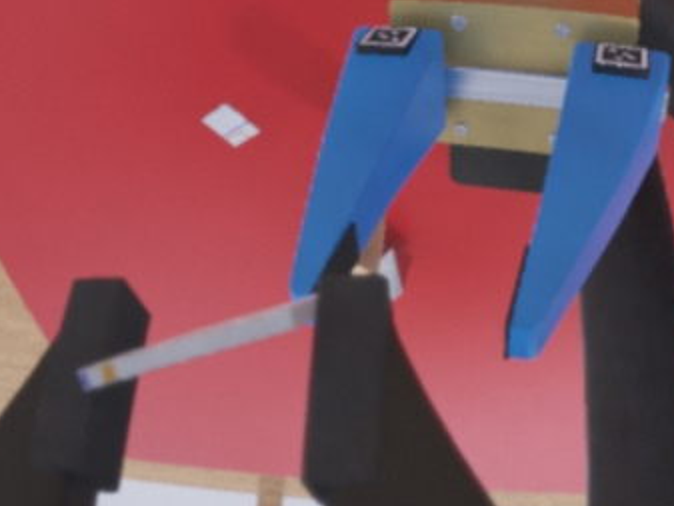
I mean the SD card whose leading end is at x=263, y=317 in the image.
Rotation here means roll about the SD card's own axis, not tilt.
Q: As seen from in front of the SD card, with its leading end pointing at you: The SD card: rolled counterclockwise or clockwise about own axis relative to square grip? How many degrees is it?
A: Clockwise, 15°

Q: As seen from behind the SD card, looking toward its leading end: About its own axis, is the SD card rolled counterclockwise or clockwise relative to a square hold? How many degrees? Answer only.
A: Counterclockwise, 15°

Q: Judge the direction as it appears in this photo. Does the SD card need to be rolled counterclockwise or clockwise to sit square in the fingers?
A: Clockwise
